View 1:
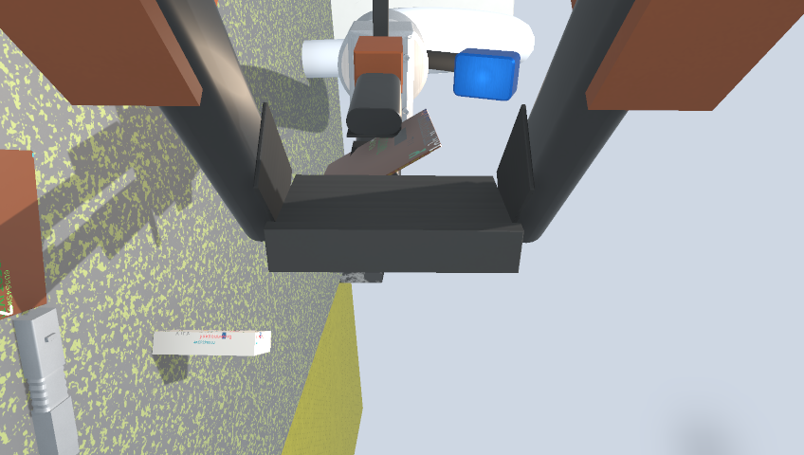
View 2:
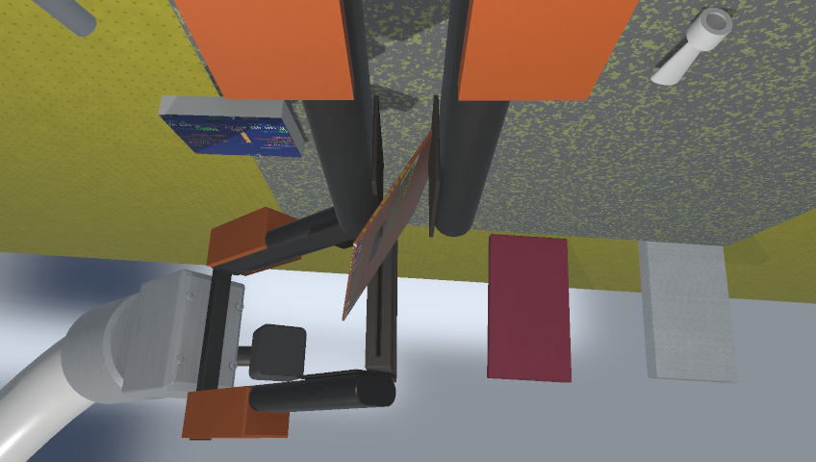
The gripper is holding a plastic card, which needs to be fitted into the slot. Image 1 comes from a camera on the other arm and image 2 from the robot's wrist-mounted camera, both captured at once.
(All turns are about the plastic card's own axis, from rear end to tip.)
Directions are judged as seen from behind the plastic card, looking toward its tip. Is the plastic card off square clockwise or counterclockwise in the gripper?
Clockwise
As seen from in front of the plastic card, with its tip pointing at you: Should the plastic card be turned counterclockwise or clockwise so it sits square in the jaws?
Clockwise
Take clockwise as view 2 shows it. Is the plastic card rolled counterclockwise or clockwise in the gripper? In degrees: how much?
30° clockwise
